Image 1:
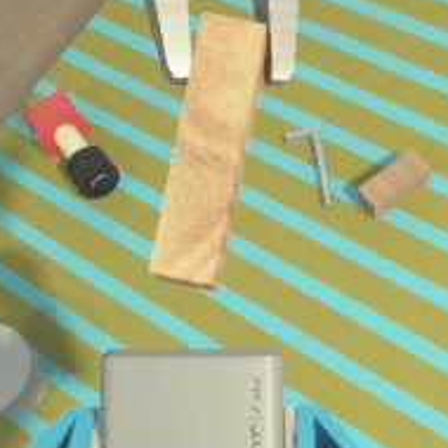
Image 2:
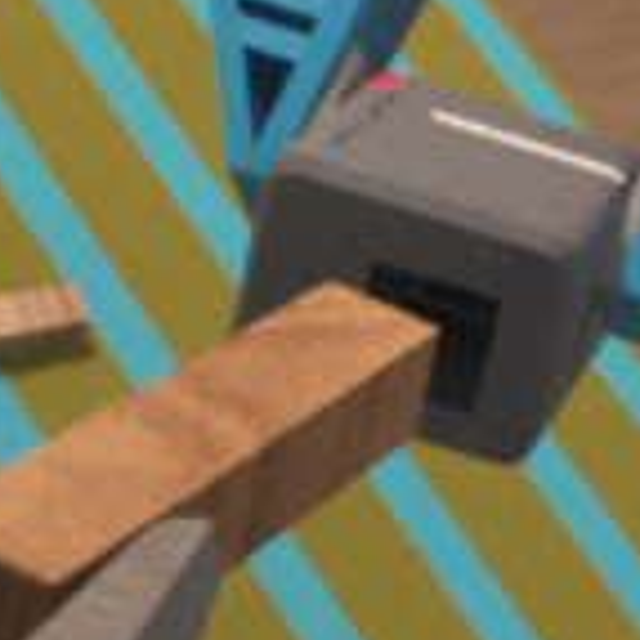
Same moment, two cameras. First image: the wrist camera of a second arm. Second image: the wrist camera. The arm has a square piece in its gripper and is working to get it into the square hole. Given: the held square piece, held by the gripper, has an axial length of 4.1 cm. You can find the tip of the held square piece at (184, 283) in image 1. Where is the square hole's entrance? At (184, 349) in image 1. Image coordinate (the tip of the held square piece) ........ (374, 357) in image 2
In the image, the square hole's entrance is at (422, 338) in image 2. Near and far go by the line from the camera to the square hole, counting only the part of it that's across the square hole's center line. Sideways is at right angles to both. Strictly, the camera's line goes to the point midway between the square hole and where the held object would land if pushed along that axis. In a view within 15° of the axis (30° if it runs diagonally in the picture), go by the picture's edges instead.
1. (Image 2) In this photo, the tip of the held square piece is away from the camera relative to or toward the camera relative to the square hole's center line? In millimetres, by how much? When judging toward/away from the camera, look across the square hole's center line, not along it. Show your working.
Image 2: tip at (374, 357), square hole at (422, 338)
Image 1: tip at (184, 283), square hole at (184, 349)
Let g be the gap along the axis, d the offset away from image 2's camera, and s the offset to the right in image 2
s ≈ -1.9 mm
In image 2 it looks 3.4 mm out along the axis: 0.55 g + 0.83 d + 0.01 s = 3.4
In image 1 it looks 10.7 mm out along the axis: 1.0 g - 0.01 d - 0.01 s = 10.7
Solving: g = 10.7 mm, d = -2.9 mm
=> toward, 2.9 mm

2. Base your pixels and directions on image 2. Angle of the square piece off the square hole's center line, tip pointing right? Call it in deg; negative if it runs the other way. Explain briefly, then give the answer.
Tip at (374, 357)
30 mm back along its center line: (105, 532)
If it were straight, that would be at (192, 564)
The difference has a component of 87.5 px left
At about 15.51 px/mm, that's 87.5 / 15.51 = 5.6 mm
Its back end leans asin(5.6 / 30) = 11° that way, so its tip points right
=> +11

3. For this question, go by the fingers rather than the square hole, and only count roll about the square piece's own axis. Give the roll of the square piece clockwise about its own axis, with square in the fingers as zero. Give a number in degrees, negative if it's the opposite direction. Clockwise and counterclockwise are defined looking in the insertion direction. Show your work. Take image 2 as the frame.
Across its tip, its midline runs from (320, 333) to (428, 382)
Square in the fingers, that would run from (319, 351) to (429, 363)
So it's rolled about 18° clockwise
=> +18
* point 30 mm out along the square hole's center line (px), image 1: (183, 169)
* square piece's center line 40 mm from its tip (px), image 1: (235, 40)
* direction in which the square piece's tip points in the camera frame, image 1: [-0.20, 0.98, -0.01]
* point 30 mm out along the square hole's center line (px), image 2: (264, 525)
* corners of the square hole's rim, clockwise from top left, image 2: (371, 259), (502, 300), (473, 415), (344, 374)
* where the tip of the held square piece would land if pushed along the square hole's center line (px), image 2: (424, 300)
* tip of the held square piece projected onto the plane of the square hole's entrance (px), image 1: (185, 349)

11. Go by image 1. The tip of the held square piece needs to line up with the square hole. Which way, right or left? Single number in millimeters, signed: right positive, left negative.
-0.1
